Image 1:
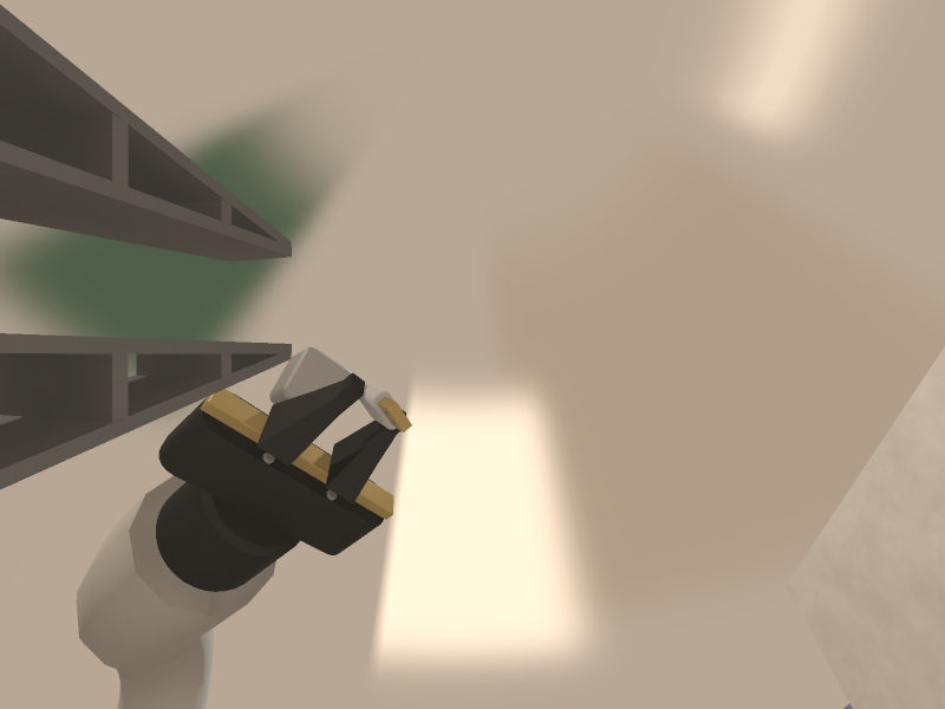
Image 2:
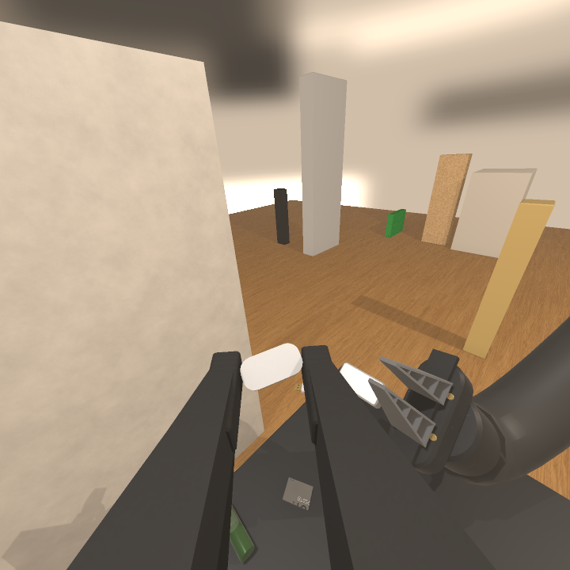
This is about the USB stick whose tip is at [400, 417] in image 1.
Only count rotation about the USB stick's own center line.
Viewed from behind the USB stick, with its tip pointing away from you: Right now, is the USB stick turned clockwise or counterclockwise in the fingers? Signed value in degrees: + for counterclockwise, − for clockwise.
17
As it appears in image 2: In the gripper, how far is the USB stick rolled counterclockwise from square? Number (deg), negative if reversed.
17
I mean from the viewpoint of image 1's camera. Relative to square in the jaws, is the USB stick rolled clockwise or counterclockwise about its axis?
clockwise
